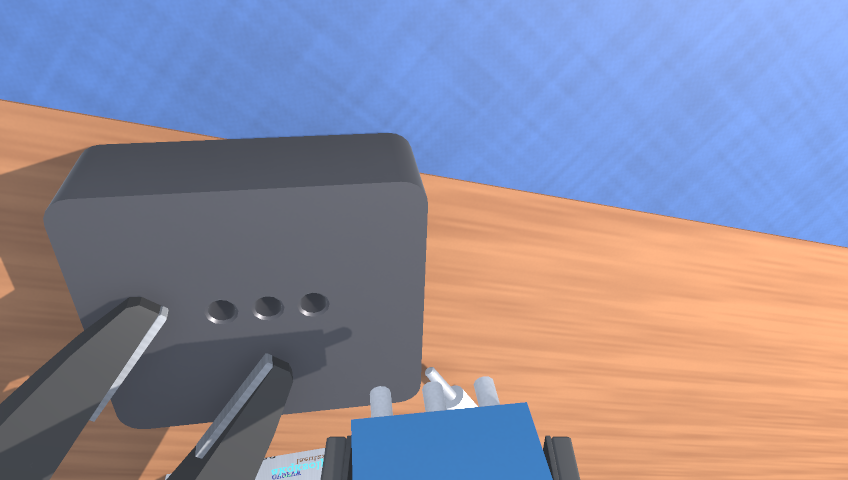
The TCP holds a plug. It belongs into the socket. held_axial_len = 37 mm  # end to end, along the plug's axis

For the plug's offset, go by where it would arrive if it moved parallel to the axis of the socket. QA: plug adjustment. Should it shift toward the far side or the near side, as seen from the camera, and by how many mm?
Far side, 1.0 mm
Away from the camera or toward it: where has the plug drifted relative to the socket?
Toward it
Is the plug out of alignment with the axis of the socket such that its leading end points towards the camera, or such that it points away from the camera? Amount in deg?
1.0° away
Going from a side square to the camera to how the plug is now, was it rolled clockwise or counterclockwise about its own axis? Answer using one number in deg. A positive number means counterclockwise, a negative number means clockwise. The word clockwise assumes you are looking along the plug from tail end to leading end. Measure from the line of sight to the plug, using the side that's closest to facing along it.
-7.1
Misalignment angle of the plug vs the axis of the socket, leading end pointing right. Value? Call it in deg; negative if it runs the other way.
+2.2
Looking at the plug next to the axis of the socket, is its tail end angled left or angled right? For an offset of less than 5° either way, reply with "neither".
neither
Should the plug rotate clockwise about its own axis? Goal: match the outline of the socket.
Yes
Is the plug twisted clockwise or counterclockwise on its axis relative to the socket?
Counterclockwise
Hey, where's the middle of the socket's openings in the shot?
(267, 308)
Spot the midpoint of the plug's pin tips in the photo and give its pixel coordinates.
(432, 388)
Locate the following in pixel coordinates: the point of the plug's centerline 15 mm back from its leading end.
(441, 442)
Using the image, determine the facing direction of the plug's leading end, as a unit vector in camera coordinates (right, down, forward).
[-0.12, -0.55, 0.82]
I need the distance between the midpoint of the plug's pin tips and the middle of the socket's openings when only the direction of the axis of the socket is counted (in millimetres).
34.5
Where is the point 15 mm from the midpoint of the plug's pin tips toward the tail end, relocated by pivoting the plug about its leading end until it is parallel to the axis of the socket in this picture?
(444, 442)
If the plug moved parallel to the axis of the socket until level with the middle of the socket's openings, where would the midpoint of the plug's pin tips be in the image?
(411, 292)
